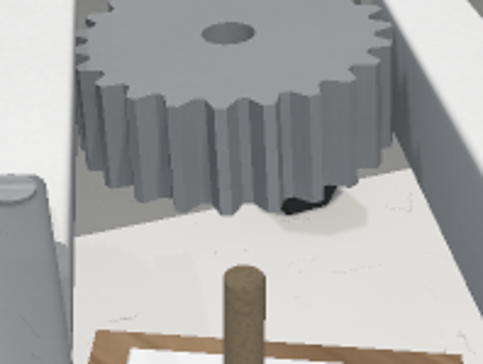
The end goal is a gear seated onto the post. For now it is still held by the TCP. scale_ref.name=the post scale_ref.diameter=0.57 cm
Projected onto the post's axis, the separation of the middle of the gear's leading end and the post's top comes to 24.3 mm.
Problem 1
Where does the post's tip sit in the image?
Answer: x=244, y=275
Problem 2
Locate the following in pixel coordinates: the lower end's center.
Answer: x=233, y=130
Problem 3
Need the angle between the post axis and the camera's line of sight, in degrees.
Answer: 55
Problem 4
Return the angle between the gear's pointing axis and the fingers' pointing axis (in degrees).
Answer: 90
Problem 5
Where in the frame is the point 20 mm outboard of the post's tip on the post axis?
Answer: x=245, y=144
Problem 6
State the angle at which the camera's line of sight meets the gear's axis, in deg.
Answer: 61
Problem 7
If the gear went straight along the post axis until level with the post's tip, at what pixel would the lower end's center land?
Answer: x=233, y=293
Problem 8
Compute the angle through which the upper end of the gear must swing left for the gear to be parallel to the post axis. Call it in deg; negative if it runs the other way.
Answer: -3
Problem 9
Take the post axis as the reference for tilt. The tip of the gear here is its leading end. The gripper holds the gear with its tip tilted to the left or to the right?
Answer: The tip is tilted to the right.
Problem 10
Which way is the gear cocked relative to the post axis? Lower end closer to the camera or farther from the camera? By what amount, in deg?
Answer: 1 deg farther
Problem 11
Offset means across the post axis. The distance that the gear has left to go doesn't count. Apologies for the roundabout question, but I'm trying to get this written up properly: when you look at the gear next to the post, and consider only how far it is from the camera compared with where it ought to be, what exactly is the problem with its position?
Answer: It's too close to the camera
